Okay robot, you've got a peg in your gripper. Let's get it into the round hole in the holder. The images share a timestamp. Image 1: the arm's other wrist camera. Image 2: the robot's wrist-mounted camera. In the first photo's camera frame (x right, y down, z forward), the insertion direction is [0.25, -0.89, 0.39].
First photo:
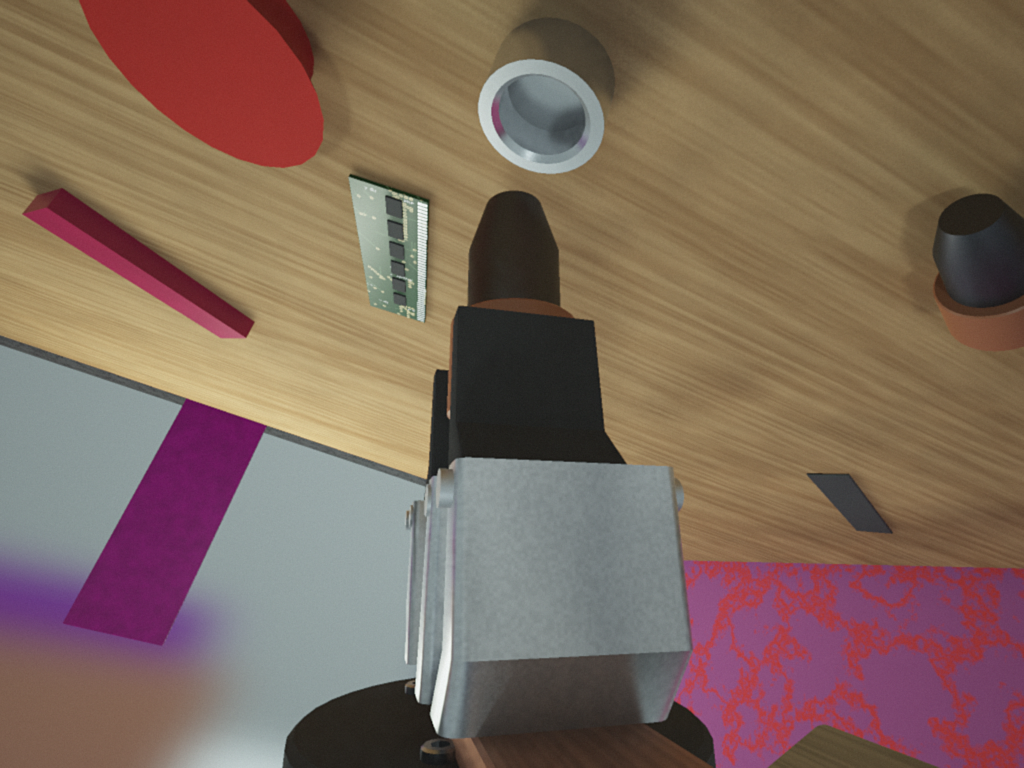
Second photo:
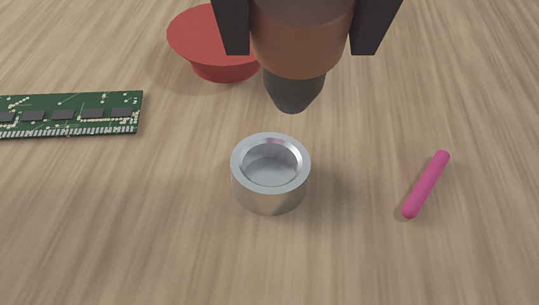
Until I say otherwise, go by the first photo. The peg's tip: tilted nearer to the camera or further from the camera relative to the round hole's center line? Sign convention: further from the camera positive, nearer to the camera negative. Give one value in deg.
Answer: -2
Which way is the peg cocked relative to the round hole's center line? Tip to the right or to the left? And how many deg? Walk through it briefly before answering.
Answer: Tip at (513, 209)
20 mm back along its center line: (513, 290)
If it were straight, that would be at (489, 282)
The difference has a component of 25.7 px to the right
At about 4.83 px/mm, that's 25.7 / 4.83 = 5.3 mm
Its tail end leans asin(5.3 / 20) = 15° that way, so its tip points to the left
Answer: Left, 15°
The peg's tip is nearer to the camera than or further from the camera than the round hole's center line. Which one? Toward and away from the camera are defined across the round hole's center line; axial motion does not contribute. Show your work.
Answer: The first photo: tip at (513, 209), round hole at (540, 122)
The second photo: tip at (291, 98), round hole at (270, 161)
Let g be the gap along the axis, d the offset away from the first photo's camera, and s the offset to the right in the first photo
s ≈ 0.5 mm
In the first photo it looks 17.9 mm out along the axis: 0.65 g + 0.76 d = 17.9
In the second photo it looks 5.9 mm across the axis (right is positive): -1.0 d + 0.09 s = 5.9
Solving: g = 34.4 mm, d = -5.9 mm
Answer: Nearer
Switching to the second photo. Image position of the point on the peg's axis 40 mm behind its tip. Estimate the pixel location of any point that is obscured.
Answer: (300, 10)
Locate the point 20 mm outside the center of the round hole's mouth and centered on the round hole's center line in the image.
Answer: (272, 126)
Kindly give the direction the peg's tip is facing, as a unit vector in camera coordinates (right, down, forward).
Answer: [0.00, 0.43, 0.90]
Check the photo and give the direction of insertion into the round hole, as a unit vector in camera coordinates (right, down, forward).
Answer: [-0.03, 0.65, 0.76]
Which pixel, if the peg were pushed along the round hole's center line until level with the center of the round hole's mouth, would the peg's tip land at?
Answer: (285, 161)
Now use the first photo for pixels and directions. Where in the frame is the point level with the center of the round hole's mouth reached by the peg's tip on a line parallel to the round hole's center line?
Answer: (548, 104)
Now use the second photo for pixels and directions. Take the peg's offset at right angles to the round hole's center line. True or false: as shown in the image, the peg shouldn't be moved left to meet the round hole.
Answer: False
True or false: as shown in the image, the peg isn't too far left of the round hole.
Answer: True
